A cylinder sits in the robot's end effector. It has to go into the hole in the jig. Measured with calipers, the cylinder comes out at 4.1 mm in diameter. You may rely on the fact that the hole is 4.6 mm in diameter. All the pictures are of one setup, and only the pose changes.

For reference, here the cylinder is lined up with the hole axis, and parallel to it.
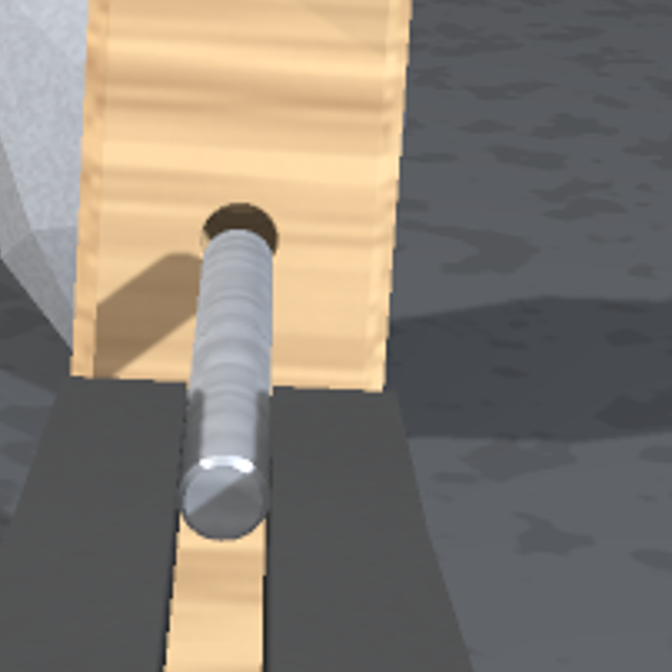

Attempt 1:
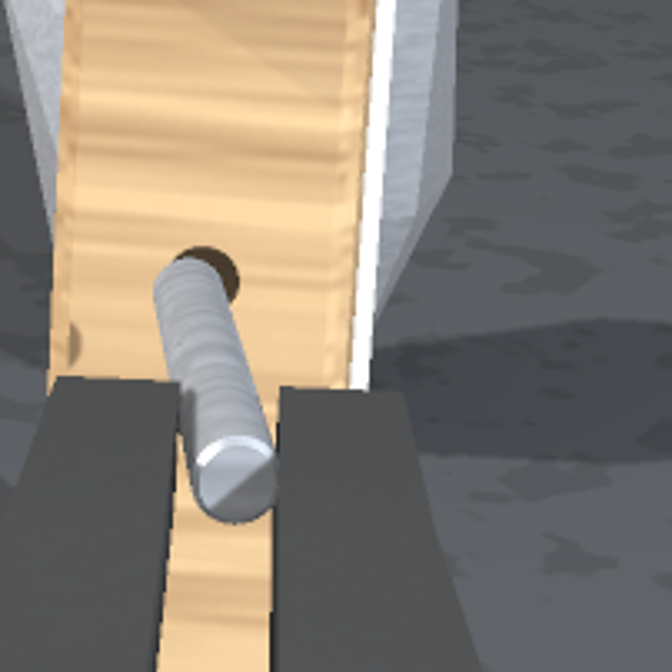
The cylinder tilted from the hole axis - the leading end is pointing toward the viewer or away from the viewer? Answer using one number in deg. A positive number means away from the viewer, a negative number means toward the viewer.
7.3
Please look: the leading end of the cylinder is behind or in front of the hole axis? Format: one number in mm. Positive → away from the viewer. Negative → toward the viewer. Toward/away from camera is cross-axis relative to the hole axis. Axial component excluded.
-3
